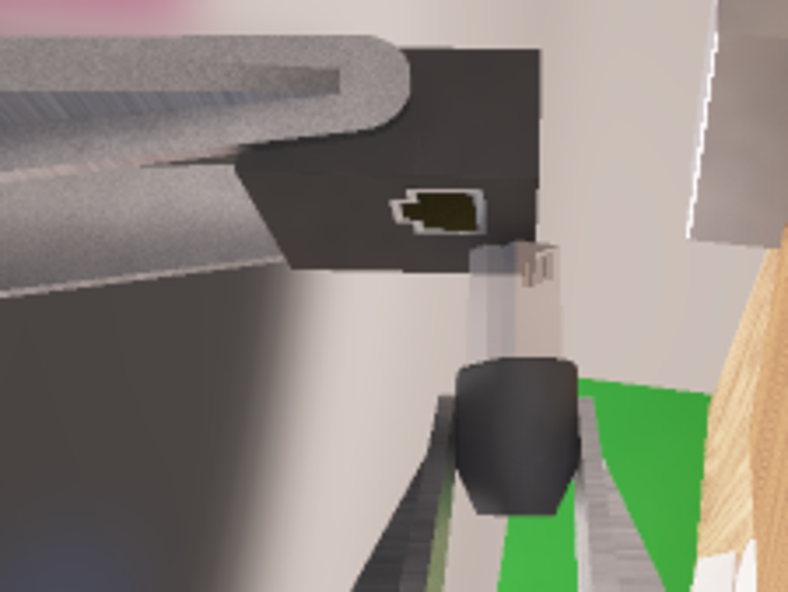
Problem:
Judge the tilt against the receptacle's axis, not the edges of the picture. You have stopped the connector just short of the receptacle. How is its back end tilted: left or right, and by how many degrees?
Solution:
Right, 2°
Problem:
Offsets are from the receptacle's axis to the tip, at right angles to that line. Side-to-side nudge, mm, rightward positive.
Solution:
-8.6 mm
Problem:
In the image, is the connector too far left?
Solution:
No
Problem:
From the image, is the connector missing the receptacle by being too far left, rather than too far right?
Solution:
No
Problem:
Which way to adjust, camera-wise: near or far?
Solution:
Near.
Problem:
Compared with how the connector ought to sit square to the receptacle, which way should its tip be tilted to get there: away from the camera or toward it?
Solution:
Away from the camera
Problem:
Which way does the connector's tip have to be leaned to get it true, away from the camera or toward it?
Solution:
Away
